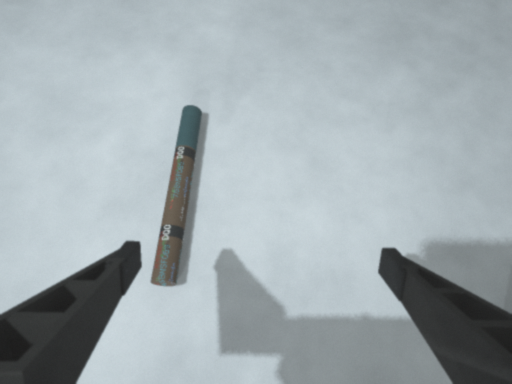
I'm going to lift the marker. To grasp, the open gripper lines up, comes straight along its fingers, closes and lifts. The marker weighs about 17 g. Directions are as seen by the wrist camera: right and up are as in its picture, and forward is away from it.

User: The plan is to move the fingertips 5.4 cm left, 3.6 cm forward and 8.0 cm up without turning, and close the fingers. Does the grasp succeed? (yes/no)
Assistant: no

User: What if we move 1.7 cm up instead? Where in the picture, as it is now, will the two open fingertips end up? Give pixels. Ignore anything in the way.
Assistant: (141, 216) and (379, 223)

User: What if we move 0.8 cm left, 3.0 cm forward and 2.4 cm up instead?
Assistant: (146, 200) and (345, 207)
